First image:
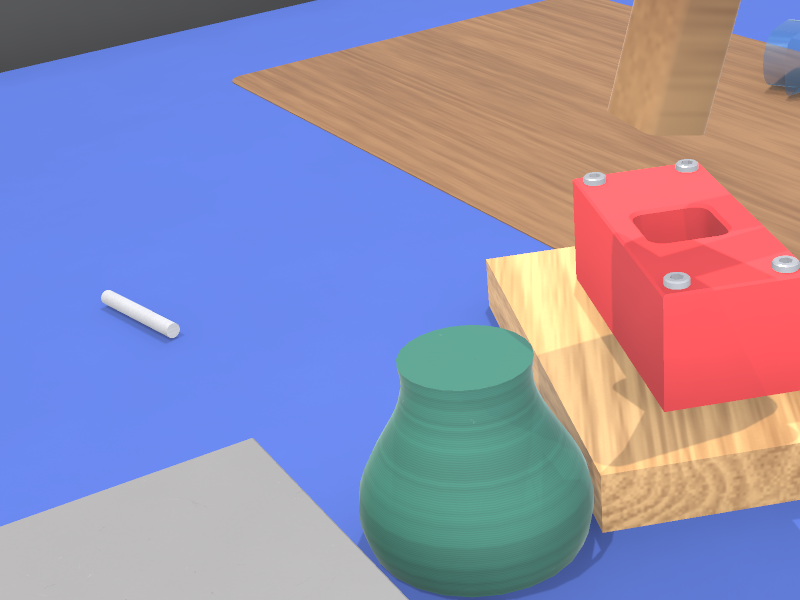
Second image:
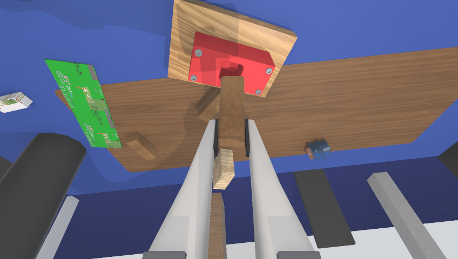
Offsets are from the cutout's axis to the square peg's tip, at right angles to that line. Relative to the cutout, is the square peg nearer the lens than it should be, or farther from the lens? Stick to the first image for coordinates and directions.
Nearer
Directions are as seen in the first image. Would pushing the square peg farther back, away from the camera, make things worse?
No
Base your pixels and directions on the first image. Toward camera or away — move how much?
5.2 mm away from the camera.
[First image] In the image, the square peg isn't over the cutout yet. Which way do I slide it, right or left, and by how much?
Right, 6.2 mm
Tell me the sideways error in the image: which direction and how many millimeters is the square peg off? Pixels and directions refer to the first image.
Left, 6.2 mm
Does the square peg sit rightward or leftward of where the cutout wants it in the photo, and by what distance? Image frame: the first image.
Leftward, 6.2 mm
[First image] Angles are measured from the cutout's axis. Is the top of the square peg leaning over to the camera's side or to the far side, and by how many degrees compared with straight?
To the far side, 4 degrees.
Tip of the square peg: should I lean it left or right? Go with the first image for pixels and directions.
Right.
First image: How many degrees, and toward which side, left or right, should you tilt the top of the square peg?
15 degrees, left
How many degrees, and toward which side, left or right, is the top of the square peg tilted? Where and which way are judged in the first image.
15 degrees, right
